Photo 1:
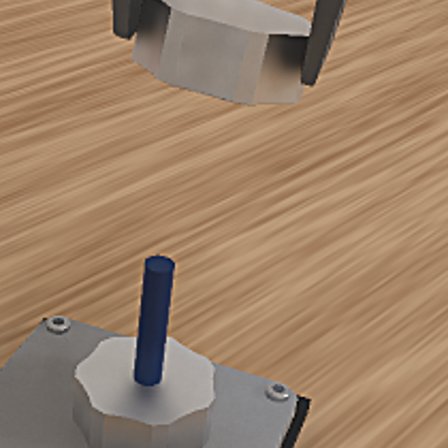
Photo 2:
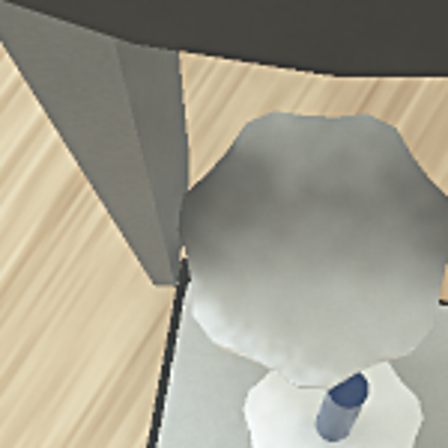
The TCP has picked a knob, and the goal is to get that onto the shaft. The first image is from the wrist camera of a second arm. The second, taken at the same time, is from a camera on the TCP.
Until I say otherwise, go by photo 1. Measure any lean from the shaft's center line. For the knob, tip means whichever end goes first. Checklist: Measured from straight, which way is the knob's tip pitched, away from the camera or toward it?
The tip is pitched 9° toward the camera.

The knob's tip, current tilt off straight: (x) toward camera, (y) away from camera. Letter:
x

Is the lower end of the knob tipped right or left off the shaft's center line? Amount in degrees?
Left, 6 deg

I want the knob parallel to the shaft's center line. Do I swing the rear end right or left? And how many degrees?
Left, 6 deg

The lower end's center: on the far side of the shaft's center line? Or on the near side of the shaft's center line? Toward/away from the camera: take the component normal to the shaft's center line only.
Near side

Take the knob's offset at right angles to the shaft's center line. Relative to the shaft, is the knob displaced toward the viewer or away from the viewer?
Toward the viewer

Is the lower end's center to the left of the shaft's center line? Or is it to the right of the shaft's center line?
Right
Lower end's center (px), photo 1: [217, 76]
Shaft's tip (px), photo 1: [159, 263]
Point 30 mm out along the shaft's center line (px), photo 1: [172, 146]
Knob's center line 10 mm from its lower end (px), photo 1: [228, 27]
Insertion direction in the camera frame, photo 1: [-0.12, 0.85, 0.51]
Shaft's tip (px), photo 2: [348, 388]
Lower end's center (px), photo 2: [318, 259]
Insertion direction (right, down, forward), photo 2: [-0.08, 0.23, 0.97]
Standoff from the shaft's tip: 50.3 mm
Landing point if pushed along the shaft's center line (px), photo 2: [298, 350]
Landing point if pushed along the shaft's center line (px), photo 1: [190, 286]
